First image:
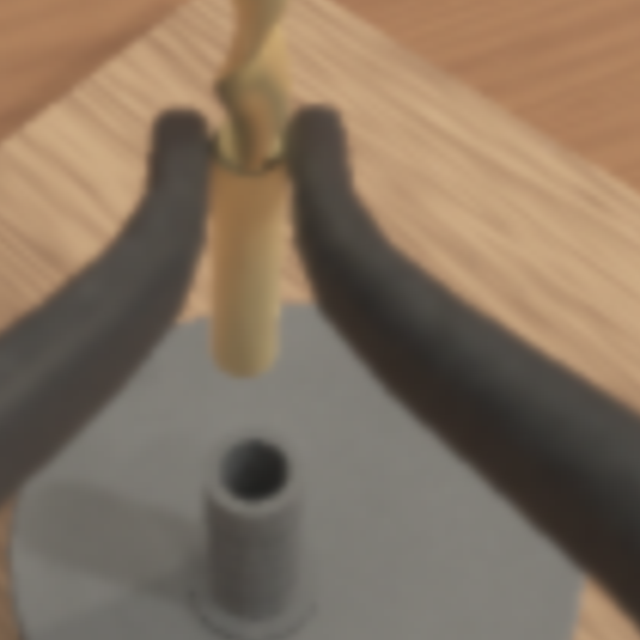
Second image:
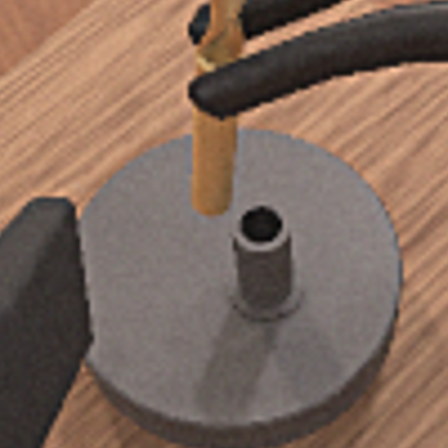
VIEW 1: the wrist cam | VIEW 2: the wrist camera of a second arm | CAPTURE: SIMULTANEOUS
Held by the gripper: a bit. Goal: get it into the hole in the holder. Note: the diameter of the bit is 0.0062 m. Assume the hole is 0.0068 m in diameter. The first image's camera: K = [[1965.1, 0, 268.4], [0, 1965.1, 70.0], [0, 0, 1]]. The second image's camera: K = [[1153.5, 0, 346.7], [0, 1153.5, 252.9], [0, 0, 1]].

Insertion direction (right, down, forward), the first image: [0.00, 0.68, 0.73]
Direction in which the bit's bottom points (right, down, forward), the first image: [-0.02, 0.59, 0.80]
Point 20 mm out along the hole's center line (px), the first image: [252, 347]
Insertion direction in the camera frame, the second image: [-0.02, 0.48, 0.88]
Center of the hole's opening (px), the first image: [253, 470]

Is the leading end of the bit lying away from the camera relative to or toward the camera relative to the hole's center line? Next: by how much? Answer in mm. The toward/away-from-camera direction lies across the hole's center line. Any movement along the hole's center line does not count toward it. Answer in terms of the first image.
Away, 7.1 mm

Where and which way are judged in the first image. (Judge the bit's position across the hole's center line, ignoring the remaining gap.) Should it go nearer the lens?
Yes
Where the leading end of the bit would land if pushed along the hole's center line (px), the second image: [215, 231]
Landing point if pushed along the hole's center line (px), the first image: [244, 406]

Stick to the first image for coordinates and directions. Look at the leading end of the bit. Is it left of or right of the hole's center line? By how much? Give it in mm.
Left, 0.8 mm

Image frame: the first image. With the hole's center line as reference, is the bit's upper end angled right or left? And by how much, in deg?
Right, 1°

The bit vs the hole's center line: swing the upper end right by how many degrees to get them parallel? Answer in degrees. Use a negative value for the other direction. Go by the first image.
-1
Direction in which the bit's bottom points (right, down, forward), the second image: [-0.13, 0.50, 0.86]
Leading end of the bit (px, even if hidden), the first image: [243, 352]
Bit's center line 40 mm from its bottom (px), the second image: [222, 24]
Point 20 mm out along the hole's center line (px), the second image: [254, 155]
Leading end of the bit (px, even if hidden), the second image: [211, 201]
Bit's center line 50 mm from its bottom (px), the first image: [252, 22]

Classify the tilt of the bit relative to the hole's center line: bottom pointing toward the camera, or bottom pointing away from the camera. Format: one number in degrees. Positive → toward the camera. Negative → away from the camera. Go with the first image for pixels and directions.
-7
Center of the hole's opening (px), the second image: [261, 225]

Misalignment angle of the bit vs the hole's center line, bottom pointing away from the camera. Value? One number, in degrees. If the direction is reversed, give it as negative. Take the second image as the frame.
-1

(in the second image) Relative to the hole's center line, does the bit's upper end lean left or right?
Right

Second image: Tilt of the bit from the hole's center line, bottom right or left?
Left
